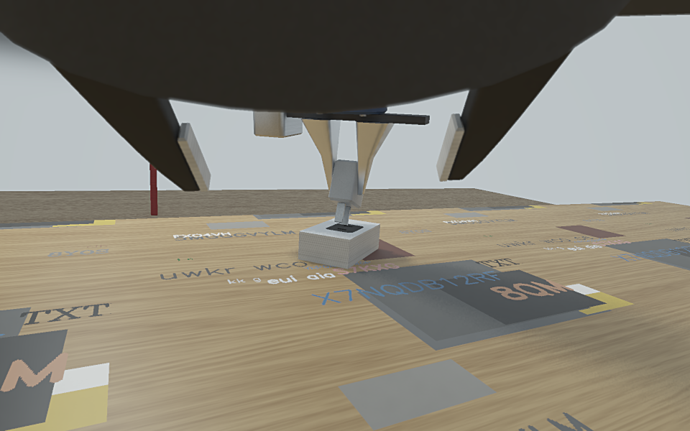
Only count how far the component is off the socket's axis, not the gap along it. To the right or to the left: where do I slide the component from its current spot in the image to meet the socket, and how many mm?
To the right, 3 mm
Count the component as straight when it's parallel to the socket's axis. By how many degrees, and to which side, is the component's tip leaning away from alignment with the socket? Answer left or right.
7 degrees, left
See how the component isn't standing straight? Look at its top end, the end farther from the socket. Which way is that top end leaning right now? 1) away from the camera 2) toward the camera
1
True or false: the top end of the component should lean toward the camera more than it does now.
True
